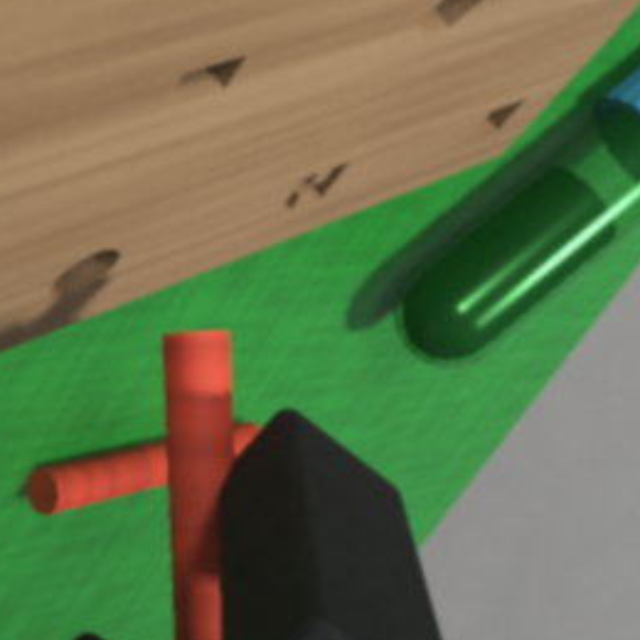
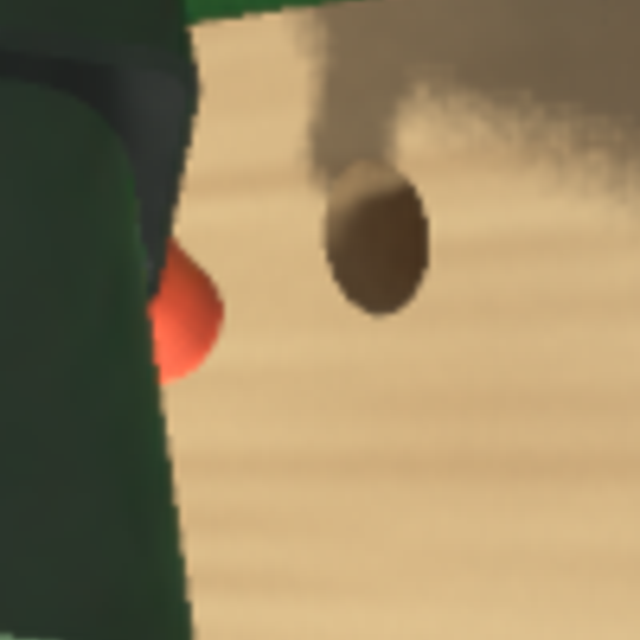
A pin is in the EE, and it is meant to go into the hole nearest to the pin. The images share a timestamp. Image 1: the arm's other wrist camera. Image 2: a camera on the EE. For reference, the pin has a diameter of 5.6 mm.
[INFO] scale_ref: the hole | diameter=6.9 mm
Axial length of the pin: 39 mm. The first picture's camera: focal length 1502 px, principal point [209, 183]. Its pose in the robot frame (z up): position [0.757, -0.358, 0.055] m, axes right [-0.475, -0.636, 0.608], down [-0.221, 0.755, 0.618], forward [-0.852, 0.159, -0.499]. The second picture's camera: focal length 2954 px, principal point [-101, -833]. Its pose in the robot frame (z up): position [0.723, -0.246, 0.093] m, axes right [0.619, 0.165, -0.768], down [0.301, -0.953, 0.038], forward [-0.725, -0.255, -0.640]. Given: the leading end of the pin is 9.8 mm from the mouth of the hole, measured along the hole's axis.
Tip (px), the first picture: [195, 332]
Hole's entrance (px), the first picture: [84, 273]
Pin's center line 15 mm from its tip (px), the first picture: [203, 514]
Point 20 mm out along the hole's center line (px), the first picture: [208, 471]
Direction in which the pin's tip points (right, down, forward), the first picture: [-0.04, -0.99, 0.10]
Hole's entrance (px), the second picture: [375, 237]
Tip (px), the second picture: [168, 324]
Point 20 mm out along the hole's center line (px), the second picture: [45, 236]
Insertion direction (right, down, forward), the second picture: [0.80, 0.20, 0.56]
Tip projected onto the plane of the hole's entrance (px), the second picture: [323, 320]
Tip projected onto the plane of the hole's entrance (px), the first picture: [135, 238]
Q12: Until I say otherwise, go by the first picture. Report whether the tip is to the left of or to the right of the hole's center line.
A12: Right
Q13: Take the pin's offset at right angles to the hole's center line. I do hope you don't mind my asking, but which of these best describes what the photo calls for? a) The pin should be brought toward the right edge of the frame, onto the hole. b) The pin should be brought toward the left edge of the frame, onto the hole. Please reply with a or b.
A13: b
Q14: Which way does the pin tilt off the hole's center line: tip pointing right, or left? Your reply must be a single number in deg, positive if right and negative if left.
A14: 30.1
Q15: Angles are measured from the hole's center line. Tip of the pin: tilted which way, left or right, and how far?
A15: 30.1° to the right
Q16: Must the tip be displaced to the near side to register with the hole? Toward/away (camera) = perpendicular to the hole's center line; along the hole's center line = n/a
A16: No
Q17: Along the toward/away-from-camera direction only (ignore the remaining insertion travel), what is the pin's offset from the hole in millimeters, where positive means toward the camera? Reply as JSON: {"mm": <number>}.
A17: {"mm": 0.8}
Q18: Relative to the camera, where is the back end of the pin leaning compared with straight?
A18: Away from the camera
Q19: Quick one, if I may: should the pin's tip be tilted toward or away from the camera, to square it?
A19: Away
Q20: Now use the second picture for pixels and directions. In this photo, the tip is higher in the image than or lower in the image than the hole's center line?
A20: Lower
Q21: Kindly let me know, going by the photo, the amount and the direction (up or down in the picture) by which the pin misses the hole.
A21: Down, 3.7 mm
